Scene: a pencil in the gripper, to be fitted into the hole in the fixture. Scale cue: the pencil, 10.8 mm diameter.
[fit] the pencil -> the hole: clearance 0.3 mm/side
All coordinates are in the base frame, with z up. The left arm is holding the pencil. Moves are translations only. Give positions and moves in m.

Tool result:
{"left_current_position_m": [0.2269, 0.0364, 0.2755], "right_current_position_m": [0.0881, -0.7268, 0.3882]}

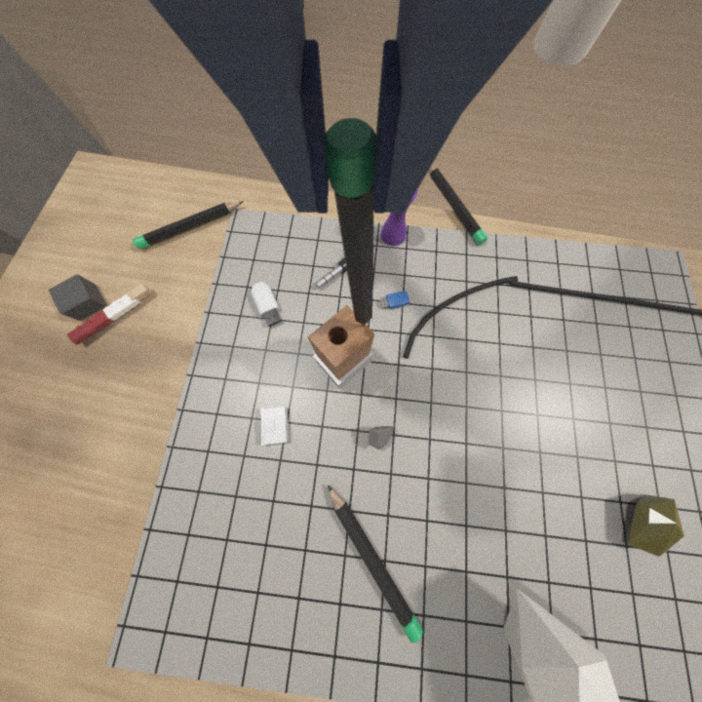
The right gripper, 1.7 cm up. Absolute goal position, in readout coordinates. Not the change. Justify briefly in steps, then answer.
Now at [0.0881, -0.7268, 0.3882]
Move by [0.0000, 0.0000, 0.0170]
x: 0.0881 + 0.0000 = 0.0881
y: -0.7268 + 0.0000 = -0.7268
z: 0.3882 + 0.0170 = 0.4052
Answer: [0.0881, -0.7268, 0.4052]
